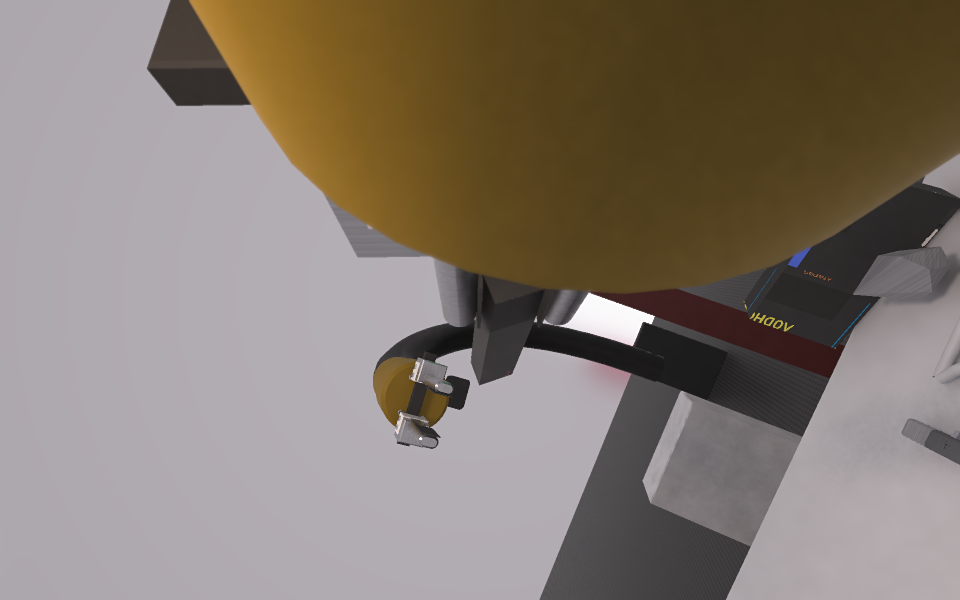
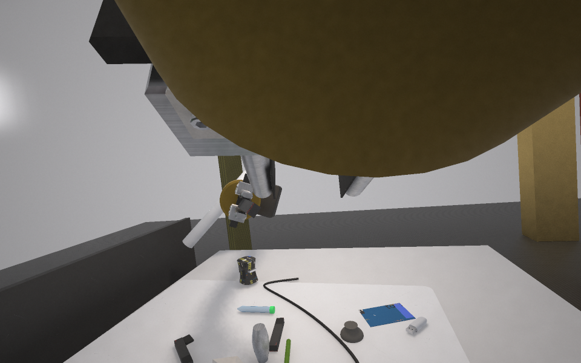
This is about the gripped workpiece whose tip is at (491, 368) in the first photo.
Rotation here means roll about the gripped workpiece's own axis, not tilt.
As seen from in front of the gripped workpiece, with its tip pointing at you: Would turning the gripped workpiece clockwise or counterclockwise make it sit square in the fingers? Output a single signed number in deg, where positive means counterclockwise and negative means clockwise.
18

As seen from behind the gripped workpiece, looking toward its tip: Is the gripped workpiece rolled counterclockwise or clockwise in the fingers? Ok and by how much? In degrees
18° counterclockwise

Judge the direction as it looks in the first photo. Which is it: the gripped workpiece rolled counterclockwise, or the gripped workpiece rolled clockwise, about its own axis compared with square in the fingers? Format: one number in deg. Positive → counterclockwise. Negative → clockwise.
18

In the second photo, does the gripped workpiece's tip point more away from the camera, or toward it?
toward
